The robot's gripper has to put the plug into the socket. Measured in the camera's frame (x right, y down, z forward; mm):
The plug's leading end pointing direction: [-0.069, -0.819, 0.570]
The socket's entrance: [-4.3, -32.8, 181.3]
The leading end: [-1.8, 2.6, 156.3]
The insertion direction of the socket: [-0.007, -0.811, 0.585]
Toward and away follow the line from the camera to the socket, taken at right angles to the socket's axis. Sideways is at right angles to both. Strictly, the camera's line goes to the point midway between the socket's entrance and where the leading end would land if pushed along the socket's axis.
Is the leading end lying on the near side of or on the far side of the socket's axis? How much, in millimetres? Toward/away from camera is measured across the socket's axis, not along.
Far side, 0.5 mm
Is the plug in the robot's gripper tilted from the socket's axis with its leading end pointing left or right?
Left
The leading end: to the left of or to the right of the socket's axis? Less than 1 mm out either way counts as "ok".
Right
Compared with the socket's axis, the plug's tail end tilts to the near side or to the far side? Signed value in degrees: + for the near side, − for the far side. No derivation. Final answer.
-1
